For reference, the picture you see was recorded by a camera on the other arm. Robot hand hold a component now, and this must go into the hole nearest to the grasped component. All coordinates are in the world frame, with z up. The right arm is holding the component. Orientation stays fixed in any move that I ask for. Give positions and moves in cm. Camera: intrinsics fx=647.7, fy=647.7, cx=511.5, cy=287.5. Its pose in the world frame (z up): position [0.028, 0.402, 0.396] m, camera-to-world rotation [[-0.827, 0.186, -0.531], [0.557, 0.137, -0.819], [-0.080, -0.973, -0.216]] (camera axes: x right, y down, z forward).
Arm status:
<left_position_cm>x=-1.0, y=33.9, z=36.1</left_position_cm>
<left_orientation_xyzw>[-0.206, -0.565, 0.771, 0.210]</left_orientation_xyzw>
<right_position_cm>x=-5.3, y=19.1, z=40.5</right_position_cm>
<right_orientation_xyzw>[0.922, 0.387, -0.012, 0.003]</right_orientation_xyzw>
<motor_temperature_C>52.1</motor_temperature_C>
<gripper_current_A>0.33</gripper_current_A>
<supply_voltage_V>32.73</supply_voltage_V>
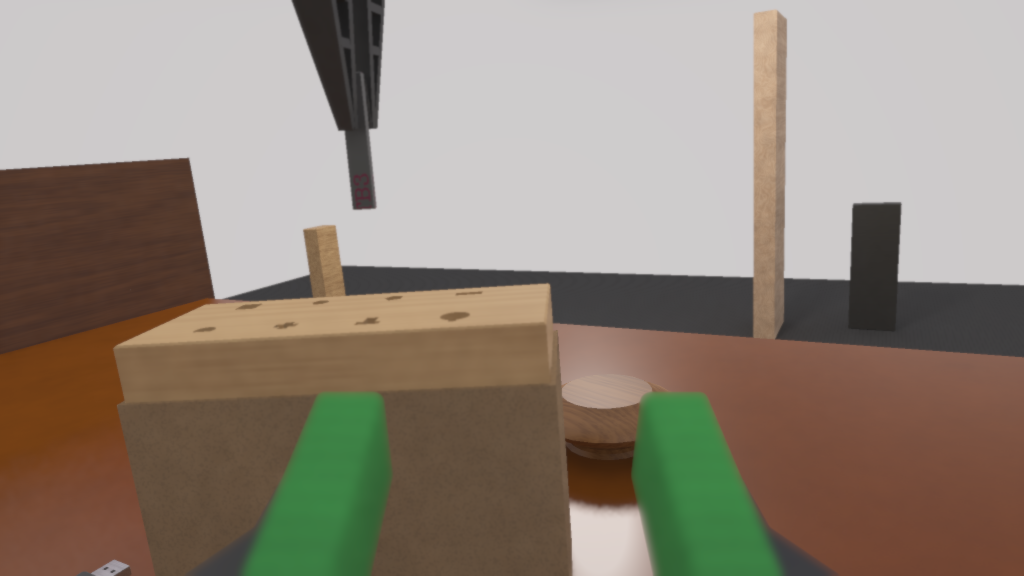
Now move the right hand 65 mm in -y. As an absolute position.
x=-5.3, y=12.6, z=40.5
